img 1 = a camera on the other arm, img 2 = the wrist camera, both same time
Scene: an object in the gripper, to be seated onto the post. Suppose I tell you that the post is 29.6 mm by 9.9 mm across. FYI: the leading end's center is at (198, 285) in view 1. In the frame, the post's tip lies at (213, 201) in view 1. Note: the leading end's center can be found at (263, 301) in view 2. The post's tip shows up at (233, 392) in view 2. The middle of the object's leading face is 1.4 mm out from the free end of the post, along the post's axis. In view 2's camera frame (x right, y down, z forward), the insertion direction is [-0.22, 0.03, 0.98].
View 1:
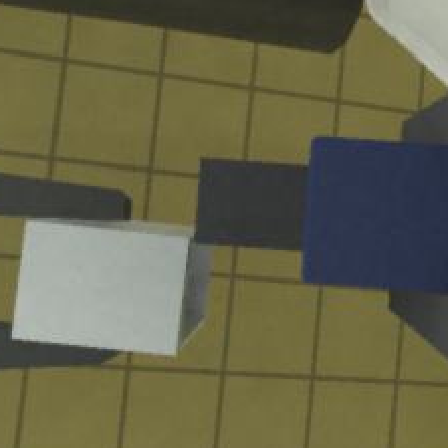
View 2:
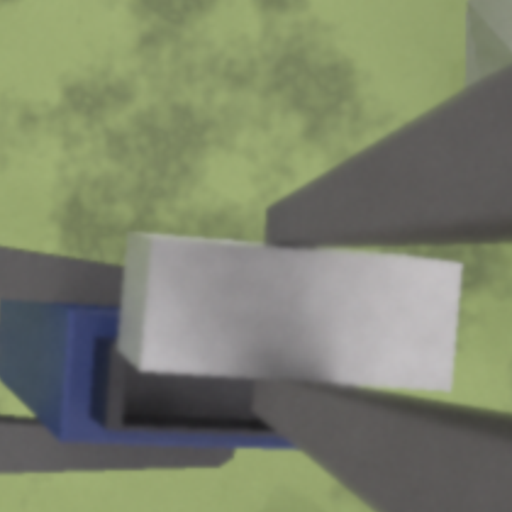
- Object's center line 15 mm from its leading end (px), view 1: (82, 273)
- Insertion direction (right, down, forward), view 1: [1.00, 0.07, -0.03]
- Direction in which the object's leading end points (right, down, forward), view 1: [0.99, 0.11, 0.02]
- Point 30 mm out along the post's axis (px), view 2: (312, 425)
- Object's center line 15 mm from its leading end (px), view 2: (294, 312)
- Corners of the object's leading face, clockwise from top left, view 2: (127, 231), (404, 255), (394, 368), (117, 349)
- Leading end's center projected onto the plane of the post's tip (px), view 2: (259, 300)
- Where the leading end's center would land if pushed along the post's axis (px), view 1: (209, 286)
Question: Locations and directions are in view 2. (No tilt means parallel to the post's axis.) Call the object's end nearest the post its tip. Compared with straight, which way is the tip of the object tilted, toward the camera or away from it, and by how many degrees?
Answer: Away from the camera, 2°
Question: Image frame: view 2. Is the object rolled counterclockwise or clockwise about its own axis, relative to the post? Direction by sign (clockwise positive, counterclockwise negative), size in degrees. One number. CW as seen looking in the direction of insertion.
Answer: 1
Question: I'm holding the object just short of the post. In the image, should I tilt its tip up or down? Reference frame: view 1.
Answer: Up
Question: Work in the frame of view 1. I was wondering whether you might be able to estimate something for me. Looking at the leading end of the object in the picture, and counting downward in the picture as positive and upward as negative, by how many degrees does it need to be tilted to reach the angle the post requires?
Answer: -2°
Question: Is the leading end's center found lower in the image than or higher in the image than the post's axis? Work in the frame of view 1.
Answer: Lower
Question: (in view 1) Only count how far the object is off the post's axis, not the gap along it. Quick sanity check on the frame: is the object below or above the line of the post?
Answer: Below
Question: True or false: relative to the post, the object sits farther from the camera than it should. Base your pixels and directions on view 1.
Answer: True
